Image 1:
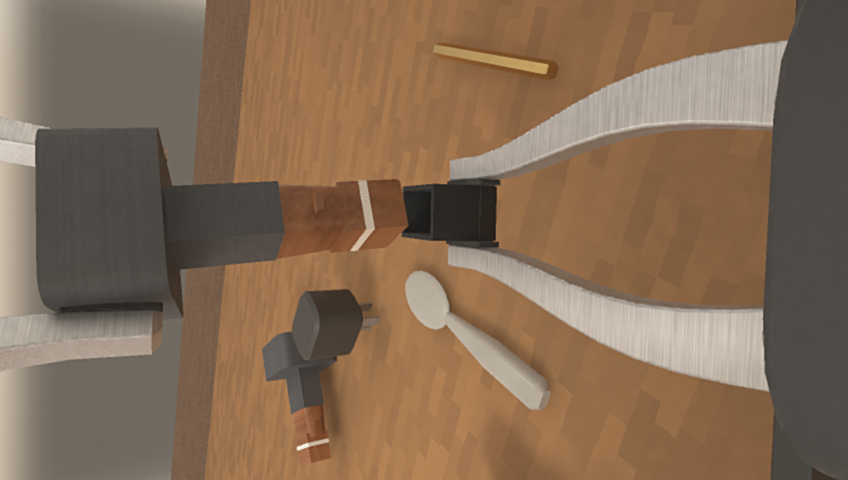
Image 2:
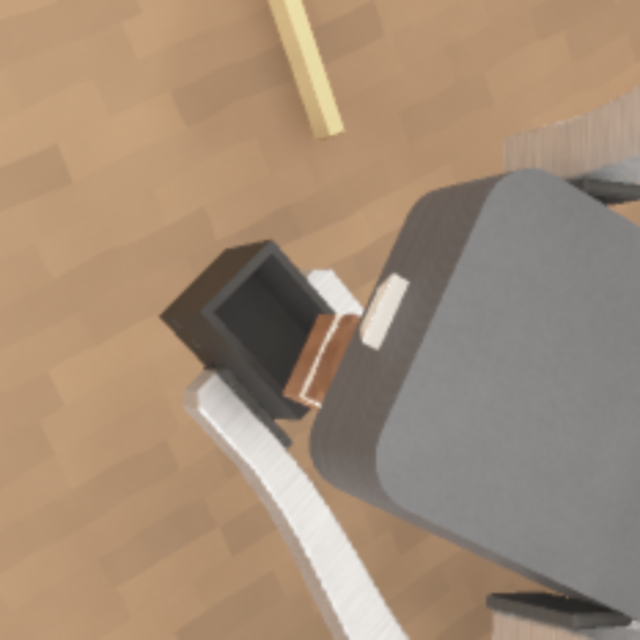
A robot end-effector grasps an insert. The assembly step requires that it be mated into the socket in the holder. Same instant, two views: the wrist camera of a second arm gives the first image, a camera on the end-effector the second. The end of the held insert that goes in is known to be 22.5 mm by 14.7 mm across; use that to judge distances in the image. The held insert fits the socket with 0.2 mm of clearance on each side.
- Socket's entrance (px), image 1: (416, 212)
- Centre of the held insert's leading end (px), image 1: (394, 214)
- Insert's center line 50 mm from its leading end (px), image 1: (223, 227)
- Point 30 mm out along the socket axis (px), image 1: (330, 210)
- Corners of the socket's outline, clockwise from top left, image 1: (404, 190), (431, 188), (430, 235), (403, 232)
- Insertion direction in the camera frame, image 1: [0.91, -0.01, 0.42]
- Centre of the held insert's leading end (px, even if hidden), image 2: (356, 383)
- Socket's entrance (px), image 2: (286, 330)
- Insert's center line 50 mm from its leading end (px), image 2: (475, 395)
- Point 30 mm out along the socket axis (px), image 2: (358, 326)
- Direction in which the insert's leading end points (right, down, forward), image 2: [-0.39, -0.08, 0.92]
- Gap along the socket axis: 13 mm
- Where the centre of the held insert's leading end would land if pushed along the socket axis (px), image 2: (325, 382)
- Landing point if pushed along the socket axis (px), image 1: (431, 215)
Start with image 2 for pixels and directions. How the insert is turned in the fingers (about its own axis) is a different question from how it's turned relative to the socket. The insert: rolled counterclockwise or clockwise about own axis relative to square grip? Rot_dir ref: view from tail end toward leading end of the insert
Clockwise
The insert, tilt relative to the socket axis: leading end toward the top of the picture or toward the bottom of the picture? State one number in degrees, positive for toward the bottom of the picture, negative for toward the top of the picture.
-1
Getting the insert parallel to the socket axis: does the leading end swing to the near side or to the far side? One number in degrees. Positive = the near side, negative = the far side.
+5
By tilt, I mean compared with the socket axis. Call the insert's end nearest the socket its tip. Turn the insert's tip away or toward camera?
toward
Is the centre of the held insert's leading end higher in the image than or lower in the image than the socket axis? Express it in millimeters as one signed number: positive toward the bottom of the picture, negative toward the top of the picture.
+9
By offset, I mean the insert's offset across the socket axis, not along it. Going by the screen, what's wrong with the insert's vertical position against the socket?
It's low
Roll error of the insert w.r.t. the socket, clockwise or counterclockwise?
Counterclockwise
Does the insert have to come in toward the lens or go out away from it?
in
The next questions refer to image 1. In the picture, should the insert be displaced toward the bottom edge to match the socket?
No
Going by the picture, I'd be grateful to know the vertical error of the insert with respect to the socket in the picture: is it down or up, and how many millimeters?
Down, 1 mm
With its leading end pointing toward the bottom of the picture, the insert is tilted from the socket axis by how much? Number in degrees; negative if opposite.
-5
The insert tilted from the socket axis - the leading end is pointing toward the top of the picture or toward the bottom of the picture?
Up
